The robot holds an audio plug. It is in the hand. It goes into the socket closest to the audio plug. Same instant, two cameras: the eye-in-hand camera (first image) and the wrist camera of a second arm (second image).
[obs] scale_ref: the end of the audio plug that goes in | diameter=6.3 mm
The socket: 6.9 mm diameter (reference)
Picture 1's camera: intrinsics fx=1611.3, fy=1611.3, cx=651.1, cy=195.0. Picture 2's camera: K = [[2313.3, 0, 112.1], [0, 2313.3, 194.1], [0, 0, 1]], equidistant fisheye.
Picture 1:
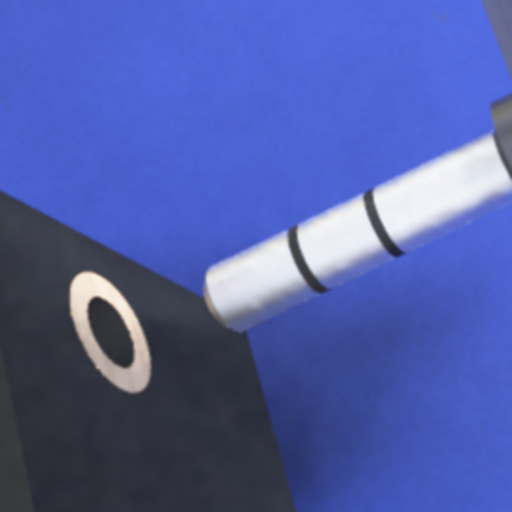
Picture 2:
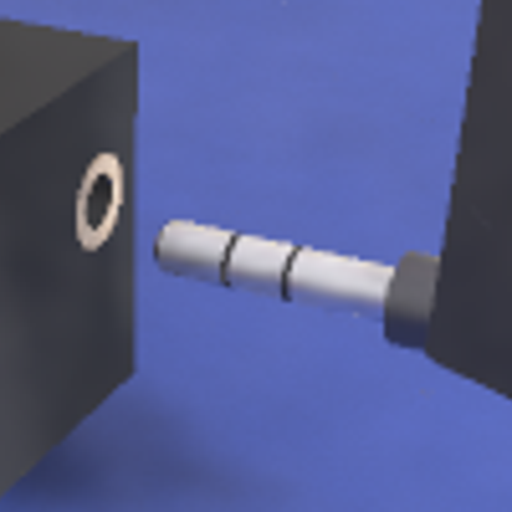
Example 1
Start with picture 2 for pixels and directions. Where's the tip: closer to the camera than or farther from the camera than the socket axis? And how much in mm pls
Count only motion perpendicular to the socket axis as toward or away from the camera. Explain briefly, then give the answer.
Picture 2: tip at (162, 244), socket at (98, 201)
Picture 1: tip at (217, 303), socket at (111, 332)
Let g be the gap along the axis, d the offset away from picture 2's camera, and s the offset downward in picture 2
s ≈ 3.4 mm
In picture 2 it looks 8.3 mm out along the axis: 0.9 g + 0.43 d = 8.3
In picture 1 it looks 1.8 mm across the axis (down is positive): -0.56 d + 0.83 s = 1.8
Solving: g = 8.4 mm, d = 1.8 mm
Answer: 1.8 mm farther

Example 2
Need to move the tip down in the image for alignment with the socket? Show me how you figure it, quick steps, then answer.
Tip at (162, 244), socket at (98, 201)
Gap along the axis ≈ 8.4 mm
Pushed straight in, it lands at (99, 230)
Its miss has a component of 28.6 px down in the image
Scale that way ≈ 8.46 px/mm
Offset = 28.6 / 8.46 = 3.4 mm
Answer: No
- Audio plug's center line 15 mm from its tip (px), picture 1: (366, 231)
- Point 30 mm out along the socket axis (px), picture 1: (416, 185)
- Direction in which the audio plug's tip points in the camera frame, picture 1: [-0.90, 0.42, 0.11]
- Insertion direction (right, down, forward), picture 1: [-0.90, 0.42, 0.11]
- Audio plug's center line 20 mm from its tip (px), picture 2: (319, 279)
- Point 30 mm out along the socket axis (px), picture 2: (334, 252)
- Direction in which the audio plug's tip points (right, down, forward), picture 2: [-0.89, -0.19, 0.42]
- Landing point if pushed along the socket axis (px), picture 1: (135, 343)

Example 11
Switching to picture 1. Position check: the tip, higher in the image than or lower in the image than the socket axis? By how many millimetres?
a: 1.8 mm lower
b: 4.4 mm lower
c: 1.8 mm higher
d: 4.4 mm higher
a

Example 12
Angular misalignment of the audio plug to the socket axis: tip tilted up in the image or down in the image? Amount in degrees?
0 degrees
